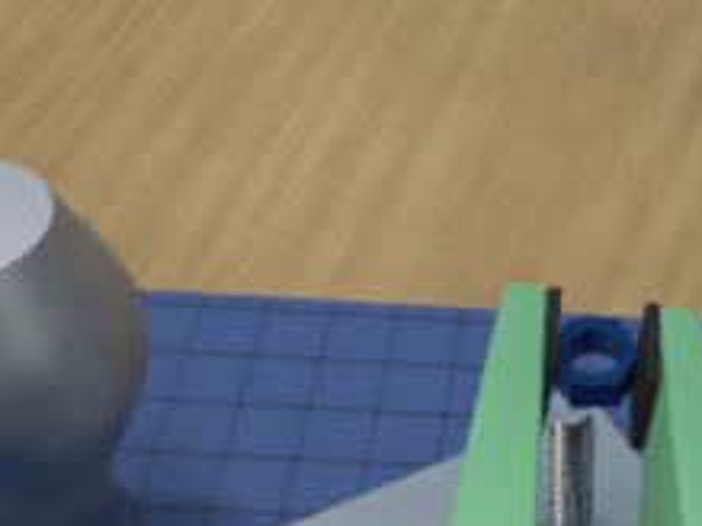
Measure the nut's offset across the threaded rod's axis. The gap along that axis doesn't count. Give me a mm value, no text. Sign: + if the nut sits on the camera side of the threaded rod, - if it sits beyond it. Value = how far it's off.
1.3

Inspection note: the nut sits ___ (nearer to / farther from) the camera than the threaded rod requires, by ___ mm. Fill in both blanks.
Nearer to, 1.3 mm

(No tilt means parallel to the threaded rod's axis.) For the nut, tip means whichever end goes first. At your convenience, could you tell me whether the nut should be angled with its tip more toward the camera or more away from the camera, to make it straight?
Toward

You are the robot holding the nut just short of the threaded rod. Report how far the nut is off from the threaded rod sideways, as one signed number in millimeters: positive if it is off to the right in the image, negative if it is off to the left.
+3.5 mm
